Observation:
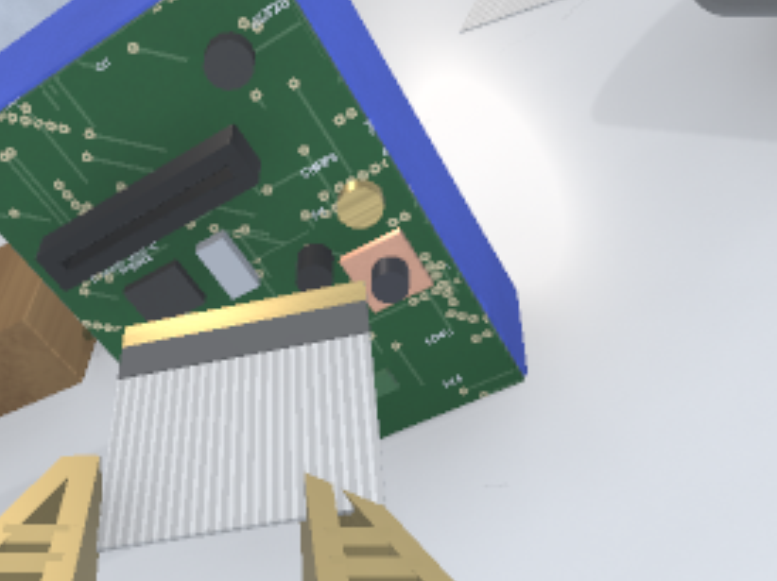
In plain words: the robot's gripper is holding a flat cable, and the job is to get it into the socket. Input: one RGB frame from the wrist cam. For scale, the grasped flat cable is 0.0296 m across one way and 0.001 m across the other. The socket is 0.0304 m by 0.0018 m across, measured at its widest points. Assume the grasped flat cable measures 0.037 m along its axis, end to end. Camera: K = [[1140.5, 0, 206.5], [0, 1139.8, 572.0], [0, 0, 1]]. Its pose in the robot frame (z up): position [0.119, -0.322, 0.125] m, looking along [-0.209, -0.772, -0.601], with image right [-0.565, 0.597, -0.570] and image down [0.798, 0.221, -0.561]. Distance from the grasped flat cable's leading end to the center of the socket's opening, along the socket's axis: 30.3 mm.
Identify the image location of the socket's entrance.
[142, 222]

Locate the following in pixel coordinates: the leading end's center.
[243, 307]

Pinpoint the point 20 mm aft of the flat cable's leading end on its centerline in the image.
[239, 416]

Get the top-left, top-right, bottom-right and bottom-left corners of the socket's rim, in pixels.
[59, 263], [226, 167], [233, 177], [67, 272]

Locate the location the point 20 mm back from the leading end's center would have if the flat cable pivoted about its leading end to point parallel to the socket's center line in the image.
[229, 421]

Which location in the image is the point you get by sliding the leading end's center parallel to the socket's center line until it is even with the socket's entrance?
[259, 169]

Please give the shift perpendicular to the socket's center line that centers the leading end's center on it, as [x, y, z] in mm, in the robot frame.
[11.3, -15.1, 1.8]

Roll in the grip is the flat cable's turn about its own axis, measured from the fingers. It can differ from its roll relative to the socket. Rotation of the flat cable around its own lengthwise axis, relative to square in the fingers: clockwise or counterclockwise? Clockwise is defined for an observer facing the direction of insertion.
counterclockwise

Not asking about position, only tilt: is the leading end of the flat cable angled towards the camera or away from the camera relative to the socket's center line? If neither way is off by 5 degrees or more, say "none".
none

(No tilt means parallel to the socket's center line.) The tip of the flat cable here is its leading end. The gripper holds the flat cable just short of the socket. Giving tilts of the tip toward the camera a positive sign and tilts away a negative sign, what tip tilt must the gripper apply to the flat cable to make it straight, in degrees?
+3°

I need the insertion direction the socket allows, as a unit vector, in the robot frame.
[-0.80, -0.60, 0.00]

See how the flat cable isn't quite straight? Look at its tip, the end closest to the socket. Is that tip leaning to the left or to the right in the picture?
Left

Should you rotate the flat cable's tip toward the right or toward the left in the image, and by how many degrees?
Toward the right, 3°

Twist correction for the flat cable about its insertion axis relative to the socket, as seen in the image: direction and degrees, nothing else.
counterclockwise 20°

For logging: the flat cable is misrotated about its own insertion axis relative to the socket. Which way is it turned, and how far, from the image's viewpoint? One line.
clockwise 20 degrees

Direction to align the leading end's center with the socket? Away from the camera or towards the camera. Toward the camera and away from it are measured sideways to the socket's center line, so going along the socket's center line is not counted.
away

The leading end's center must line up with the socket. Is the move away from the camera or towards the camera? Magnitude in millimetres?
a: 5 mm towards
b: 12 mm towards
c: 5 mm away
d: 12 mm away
d

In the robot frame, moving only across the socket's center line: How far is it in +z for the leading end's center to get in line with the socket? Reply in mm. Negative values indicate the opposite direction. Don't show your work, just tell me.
2

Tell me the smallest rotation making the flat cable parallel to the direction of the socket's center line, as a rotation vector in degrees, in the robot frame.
[0, 0, -4]
